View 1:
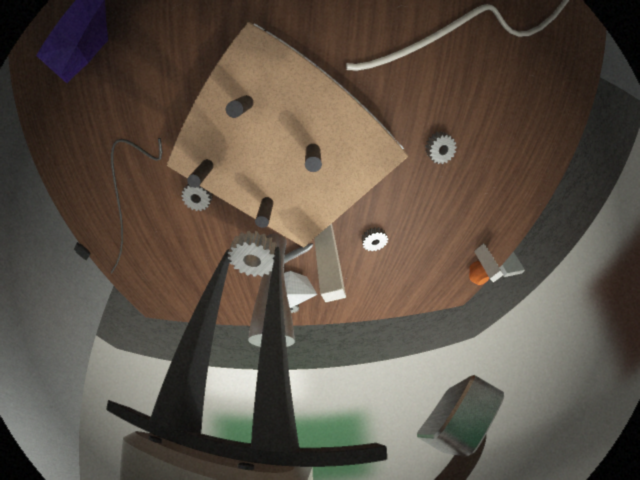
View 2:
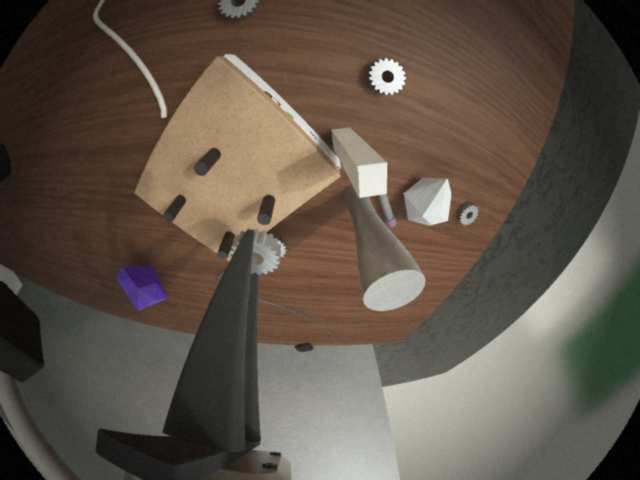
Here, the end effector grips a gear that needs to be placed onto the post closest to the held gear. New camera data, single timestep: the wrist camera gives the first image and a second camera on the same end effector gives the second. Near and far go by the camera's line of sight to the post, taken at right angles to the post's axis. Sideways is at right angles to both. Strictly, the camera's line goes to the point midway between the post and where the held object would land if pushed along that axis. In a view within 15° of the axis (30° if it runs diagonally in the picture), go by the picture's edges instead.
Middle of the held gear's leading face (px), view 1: (254, 249)
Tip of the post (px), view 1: (262, 222)
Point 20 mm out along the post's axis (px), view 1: (257, 241)
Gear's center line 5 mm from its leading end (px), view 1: (253, 254)
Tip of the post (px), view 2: (263, 219)
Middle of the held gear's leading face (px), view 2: (257, 247)
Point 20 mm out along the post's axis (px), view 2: (259, 238)
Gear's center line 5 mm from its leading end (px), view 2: (255, 252)
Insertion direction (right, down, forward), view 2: [-0.02, -0.69, 0.73]
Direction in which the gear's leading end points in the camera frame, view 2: [-0.02, -0.69, 0.73]
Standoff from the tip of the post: 27.3 mm
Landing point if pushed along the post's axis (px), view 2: (263, 219)
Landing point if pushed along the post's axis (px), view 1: (261, 222)

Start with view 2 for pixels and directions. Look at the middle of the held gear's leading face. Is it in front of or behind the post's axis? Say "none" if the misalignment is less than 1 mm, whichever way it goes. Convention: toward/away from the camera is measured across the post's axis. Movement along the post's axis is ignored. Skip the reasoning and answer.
none

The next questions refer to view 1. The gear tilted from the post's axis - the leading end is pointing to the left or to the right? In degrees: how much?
0.0°

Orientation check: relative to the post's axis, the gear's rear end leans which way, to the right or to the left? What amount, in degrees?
0.0°
